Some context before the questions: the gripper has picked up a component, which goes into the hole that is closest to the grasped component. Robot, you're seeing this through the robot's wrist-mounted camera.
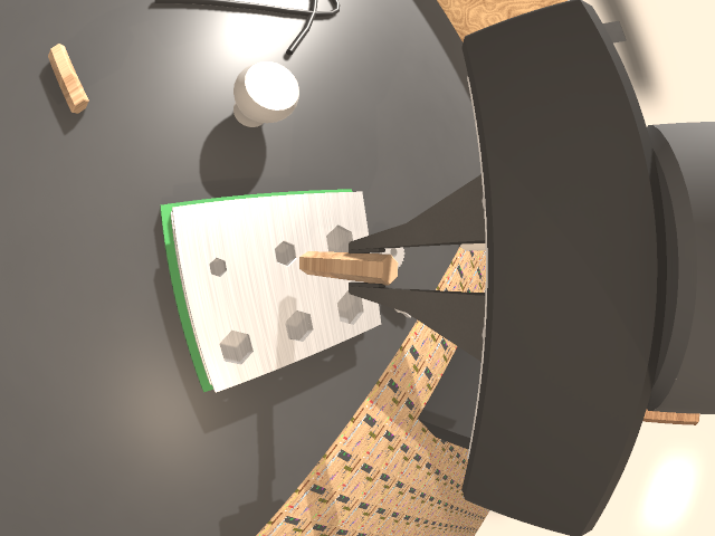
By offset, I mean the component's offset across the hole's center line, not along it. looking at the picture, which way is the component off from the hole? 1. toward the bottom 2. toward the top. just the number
1
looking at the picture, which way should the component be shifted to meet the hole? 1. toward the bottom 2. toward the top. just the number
2
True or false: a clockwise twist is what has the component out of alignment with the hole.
True
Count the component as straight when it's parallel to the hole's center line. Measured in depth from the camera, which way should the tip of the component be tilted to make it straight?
Away from the camera
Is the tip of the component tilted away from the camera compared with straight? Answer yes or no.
no
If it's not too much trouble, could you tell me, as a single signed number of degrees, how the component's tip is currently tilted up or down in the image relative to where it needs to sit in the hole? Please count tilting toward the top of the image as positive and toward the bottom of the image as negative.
+4°
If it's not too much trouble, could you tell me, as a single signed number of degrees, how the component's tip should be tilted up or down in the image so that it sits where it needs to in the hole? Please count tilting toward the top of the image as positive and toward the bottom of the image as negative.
-4°
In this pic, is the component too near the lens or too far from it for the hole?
Too far
